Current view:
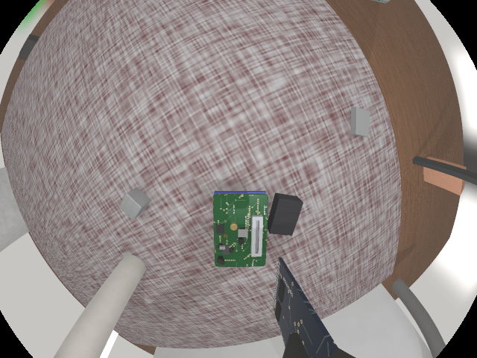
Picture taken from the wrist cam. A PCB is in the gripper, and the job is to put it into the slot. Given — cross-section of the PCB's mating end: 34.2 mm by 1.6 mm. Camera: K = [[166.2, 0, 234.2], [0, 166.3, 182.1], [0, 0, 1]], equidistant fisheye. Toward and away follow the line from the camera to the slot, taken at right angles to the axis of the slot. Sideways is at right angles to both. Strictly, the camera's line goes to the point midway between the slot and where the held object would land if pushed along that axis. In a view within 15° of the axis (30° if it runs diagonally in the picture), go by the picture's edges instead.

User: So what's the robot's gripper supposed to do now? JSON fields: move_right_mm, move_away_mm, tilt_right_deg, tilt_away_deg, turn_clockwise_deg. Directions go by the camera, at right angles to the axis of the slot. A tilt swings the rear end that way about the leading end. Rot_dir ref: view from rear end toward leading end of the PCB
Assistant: {"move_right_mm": -0.3, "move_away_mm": 0.1, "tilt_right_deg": 0, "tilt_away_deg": 0, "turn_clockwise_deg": 0}

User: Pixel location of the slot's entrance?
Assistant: (257, 237)

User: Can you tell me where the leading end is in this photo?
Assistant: (276, 284)

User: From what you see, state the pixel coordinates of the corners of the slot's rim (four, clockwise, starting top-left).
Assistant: (256, 220), (259, 220), (258, 253), (255, 253)

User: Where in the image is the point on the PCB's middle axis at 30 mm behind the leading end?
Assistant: (292, 321)

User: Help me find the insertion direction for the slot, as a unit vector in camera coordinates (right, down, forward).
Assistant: [0.00, 0.00, 1.00]

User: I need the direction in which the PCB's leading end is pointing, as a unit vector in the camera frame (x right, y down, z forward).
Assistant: [0.00, 0.00, 1.00]

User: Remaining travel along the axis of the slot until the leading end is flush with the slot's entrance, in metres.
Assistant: Can't tell exactly at this size: roughly 0.070 to 0.088 m. A closer look would settle it.

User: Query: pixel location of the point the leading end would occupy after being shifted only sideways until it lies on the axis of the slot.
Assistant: (276, 284)

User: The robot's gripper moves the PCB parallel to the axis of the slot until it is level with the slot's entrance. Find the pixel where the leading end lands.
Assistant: (257, 237)
